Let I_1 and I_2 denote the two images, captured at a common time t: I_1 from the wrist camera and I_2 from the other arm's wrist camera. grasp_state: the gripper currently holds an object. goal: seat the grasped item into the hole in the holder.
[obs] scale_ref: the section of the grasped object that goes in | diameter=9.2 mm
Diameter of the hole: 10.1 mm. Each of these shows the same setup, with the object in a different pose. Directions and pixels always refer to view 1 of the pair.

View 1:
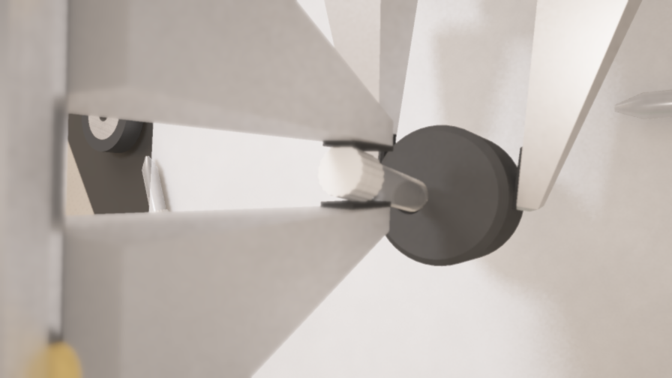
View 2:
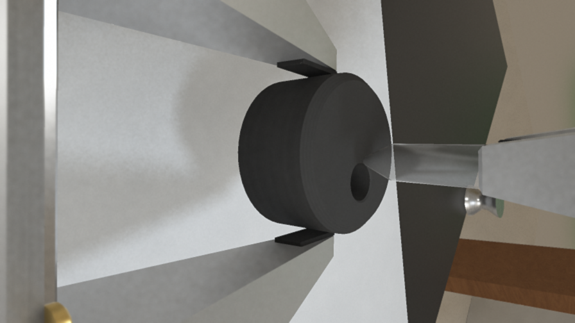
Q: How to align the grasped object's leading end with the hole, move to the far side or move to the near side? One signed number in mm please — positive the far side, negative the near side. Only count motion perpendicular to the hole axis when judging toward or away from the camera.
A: 5.7

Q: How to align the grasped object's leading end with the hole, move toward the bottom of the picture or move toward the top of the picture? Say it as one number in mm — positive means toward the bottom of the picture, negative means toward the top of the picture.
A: -0.1

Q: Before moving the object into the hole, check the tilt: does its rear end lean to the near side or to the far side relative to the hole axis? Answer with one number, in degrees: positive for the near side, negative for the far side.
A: 0

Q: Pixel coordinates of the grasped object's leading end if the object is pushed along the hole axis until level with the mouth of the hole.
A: x=425, y=199

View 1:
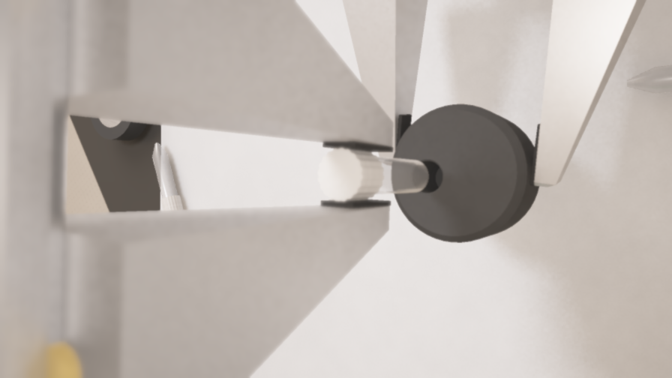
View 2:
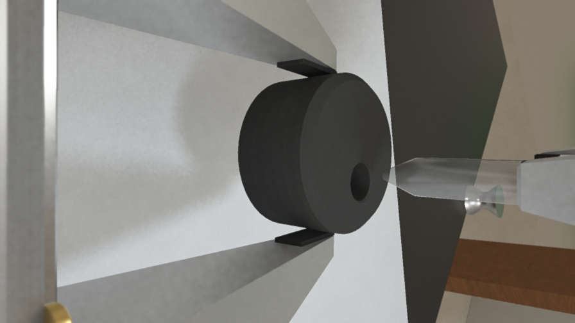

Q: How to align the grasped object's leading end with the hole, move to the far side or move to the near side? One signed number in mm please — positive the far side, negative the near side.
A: 2.2

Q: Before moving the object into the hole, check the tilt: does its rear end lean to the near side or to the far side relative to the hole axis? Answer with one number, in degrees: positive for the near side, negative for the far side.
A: 0

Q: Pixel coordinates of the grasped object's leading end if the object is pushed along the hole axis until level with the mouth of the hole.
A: x=433, y=176

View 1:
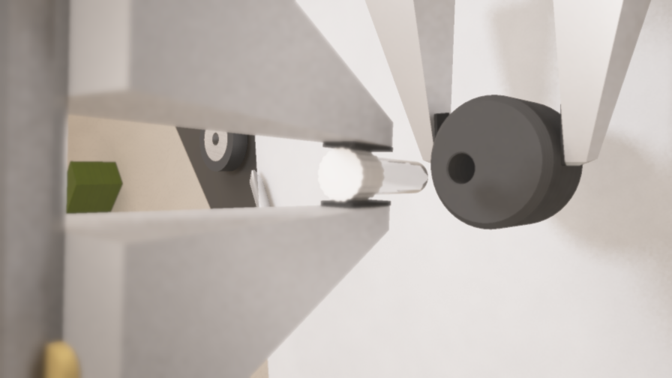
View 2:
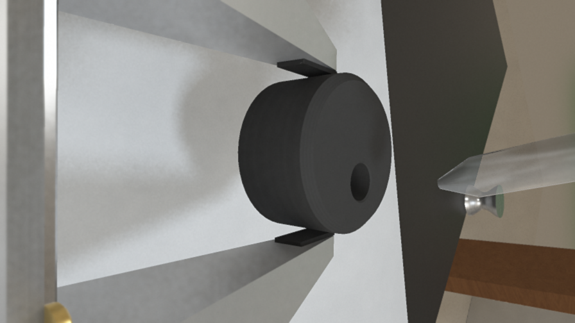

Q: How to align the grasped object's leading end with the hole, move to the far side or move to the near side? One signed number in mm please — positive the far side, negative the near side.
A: 0.5

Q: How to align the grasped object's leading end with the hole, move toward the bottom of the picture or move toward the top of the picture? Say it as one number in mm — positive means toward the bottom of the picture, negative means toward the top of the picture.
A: -2.9

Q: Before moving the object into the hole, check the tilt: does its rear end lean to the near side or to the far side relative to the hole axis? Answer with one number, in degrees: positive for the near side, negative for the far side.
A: 15

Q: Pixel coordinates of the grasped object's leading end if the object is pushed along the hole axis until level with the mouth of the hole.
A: x=461, y=177

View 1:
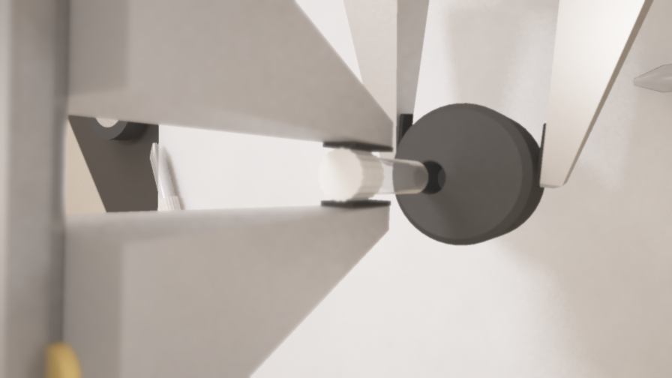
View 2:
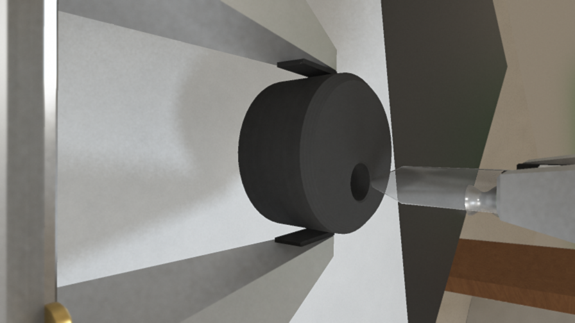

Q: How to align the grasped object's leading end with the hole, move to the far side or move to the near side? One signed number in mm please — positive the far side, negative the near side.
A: 0.0

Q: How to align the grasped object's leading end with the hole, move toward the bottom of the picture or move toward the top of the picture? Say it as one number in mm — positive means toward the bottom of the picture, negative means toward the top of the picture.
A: 0.0

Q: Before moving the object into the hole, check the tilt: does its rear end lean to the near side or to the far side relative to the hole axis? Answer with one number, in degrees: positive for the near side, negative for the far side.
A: 0

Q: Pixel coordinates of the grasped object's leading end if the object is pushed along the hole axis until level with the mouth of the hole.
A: x=428, y=177

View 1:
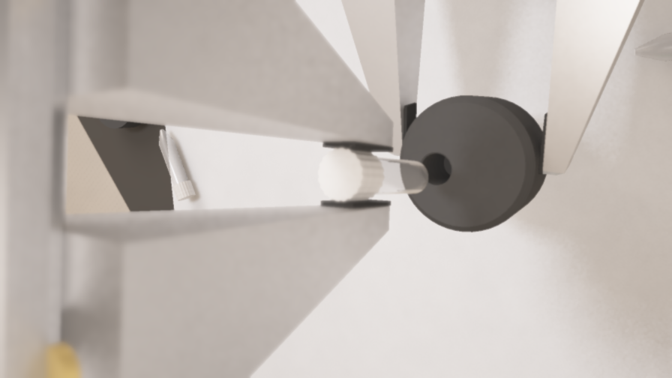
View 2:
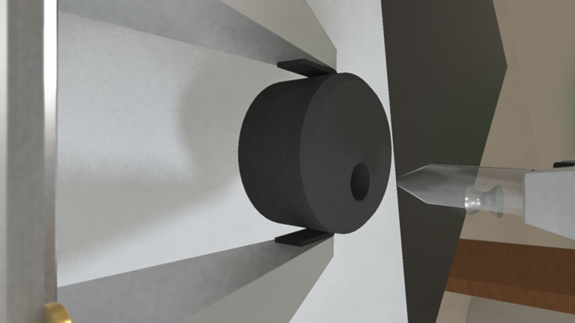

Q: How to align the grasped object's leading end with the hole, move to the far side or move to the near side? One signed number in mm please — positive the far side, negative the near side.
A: 0.1

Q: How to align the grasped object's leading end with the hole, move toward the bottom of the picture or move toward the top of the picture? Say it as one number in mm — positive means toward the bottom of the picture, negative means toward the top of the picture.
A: -1.4

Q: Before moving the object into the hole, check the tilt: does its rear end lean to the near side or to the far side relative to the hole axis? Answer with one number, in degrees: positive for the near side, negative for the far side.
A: 3

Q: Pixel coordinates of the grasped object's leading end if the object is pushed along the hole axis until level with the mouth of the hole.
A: x=437, y=173

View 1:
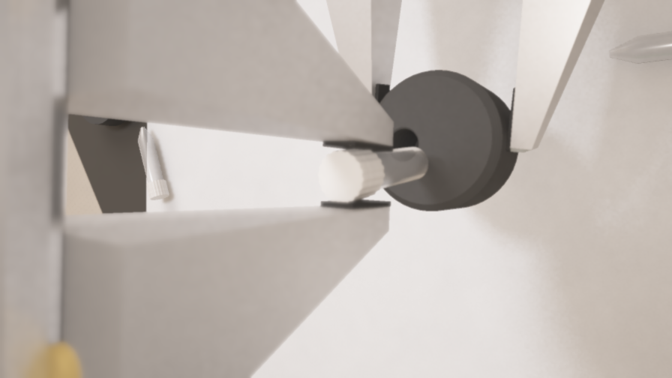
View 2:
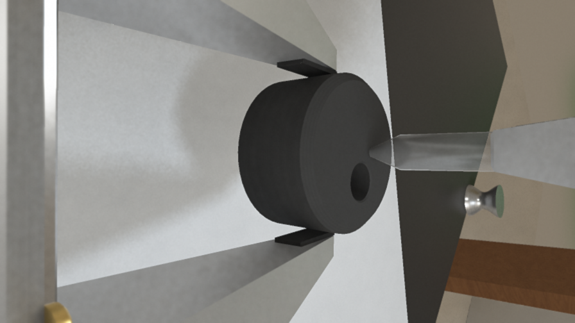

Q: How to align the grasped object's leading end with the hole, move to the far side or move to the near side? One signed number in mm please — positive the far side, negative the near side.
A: 8.0

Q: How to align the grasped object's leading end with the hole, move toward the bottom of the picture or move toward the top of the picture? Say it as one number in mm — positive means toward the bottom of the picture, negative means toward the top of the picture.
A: -3.9

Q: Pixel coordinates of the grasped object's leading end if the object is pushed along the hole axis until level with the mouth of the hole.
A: x=424, y=161
